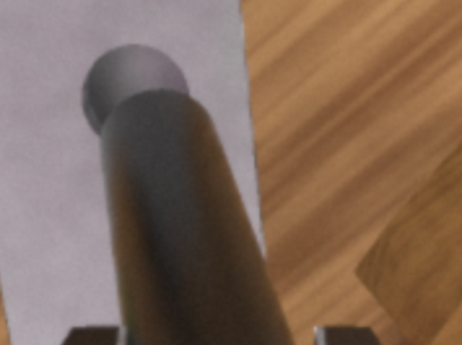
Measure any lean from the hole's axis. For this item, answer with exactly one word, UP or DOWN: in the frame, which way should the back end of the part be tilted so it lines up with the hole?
UP

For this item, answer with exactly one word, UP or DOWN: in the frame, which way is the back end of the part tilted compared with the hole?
DOWN

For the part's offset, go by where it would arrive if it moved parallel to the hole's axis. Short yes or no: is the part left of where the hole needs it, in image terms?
No

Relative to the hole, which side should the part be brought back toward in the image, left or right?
Left

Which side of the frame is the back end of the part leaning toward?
Right
